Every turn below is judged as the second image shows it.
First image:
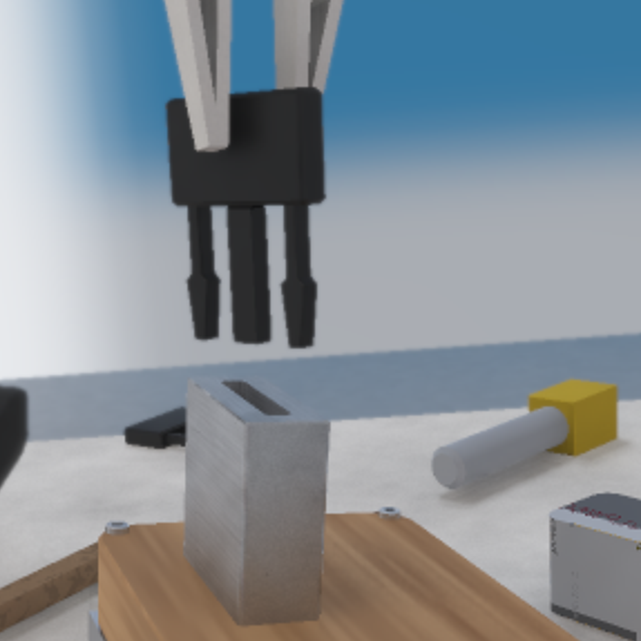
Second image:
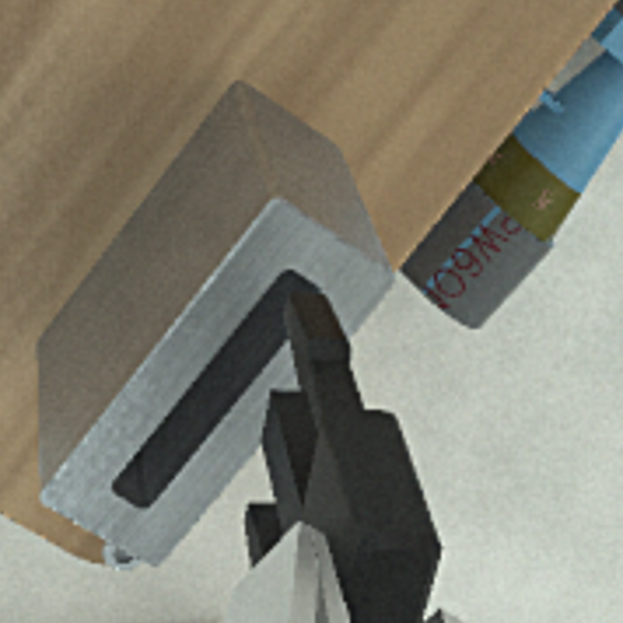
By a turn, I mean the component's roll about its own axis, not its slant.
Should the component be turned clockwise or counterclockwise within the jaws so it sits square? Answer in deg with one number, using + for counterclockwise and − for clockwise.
-29
